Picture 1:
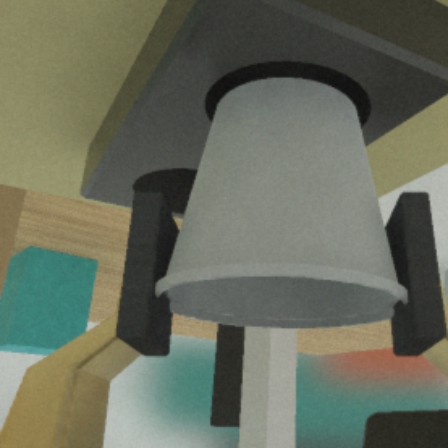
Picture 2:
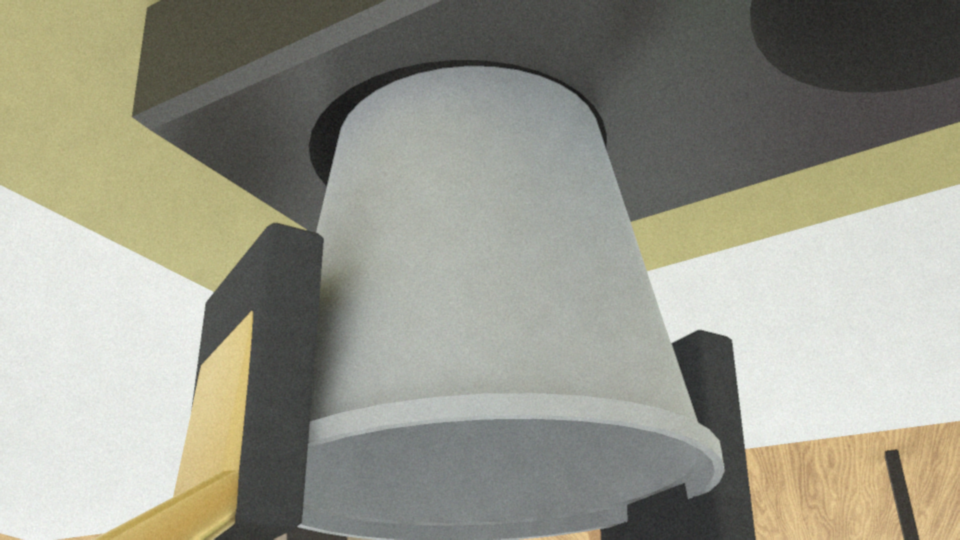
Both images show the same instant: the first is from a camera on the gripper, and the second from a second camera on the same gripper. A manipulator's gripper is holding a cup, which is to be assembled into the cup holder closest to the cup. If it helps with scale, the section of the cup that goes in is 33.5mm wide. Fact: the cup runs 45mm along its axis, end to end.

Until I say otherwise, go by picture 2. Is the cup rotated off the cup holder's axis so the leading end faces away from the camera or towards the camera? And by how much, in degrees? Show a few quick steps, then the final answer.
If it were straight, the cup would be seen about 56° from end-on
It's seen about 56° from end-on
Its rear end leans 56 - 56 = 0°
Answer: 0°
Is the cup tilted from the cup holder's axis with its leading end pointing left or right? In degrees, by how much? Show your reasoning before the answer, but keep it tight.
Leading end at (469, 148)
30 mm back along its center line: (478, 365)
If it were straight, that would be at (479, 365)
The difference has a component of 0.4 px left
At about 8.66 px/mm, that's 0.4 / 8.66 = 0.0 mm
Its rear end leans asin(0.0 / 30) = 0° that way
Answer: 0°
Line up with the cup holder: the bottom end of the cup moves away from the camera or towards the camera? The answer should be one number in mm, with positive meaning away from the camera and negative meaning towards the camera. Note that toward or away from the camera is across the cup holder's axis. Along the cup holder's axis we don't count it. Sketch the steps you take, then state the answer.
Picture 2: leading end at (469, 148), cup holder at (458, 154)
Picture 1: leading end at (286, 119), cup holder at (287, 112)
Let g be the gap along the axis, d the offset away from picture 2's camera, and s the offset to the right in picture 2
s ≈ 1.4 mm
In picture 2 it looks -0.7 mm out along the axis: 0.83 g + 0.55 d = -0.7
In picture 1 it looks 1.7 mm out along the axis: 0.85 g - 0.45 d + 0.27 s = 1.7
Solving: g = 0.5 mm, d = -2.0 mm
Answer: 2.0
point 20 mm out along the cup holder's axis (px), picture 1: (285, 190)
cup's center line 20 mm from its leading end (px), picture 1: (284, 196)
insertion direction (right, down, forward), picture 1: [0.03, -0.91, 0.41]
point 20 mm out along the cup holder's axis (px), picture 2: (464, 292)
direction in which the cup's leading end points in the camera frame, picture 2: [-0.04, -0.89, 0.45]
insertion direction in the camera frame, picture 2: [-0.04, -0.89, 0.45]
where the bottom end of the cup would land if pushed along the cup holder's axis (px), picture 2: (469, 145)
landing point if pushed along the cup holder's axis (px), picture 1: (286, 117)
